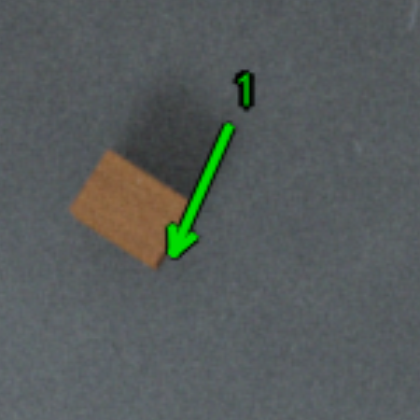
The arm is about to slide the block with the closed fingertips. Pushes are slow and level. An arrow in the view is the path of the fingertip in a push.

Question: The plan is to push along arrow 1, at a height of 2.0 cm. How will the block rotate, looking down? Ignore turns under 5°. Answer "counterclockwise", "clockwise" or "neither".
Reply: clockwise
